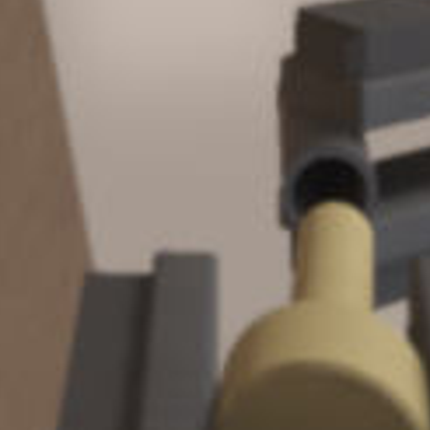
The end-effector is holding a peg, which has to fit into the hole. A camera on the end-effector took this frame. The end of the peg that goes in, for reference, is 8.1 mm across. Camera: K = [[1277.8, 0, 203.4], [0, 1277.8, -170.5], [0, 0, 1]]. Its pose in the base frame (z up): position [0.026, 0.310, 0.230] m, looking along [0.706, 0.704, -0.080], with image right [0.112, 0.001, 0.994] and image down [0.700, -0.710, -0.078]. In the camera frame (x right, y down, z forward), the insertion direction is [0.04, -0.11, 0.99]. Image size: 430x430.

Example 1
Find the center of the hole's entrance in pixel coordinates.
(329, 193)

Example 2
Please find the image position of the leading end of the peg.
(335, 234)

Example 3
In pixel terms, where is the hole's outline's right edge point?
(367, 188)

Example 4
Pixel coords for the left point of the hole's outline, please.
(292, 198)

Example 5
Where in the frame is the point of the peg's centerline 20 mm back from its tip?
(328, 332)

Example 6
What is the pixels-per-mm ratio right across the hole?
8.4

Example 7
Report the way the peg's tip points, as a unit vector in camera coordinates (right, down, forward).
[0.13, -0.15, 0.98]

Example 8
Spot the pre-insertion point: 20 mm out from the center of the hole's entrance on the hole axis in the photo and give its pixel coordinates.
(341, 268)

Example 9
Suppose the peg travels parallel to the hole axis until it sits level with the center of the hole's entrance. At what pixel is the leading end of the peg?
(329, 196)

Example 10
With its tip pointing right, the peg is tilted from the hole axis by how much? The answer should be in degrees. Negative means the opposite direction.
5.8

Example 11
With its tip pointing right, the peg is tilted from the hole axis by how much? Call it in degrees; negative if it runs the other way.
5.8

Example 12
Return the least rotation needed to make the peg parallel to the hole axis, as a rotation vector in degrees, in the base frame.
[-4, 4, -2]

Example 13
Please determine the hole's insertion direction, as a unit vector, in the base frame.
[0.63, 0.77, -0.03]

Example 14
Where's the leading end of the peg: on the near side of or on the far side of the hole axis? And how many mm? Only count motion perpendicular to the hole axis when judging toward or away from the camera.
0.3 mm to the far side

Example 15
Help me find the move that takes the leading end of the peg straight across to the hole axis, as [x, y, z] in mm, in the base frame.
[-0.3, 0.2, 0.0]

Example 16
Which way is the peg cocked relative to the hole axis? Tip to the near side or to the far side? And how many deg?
1.9 degrees to the near side

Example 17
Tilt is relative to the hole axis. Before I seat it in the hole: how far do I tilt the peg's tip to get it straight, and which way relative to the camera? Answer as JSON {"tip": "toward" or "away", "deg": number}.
{"tip": "away", "deg": 1.9}

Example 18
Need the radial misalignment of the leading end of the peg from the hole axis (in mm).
0.3
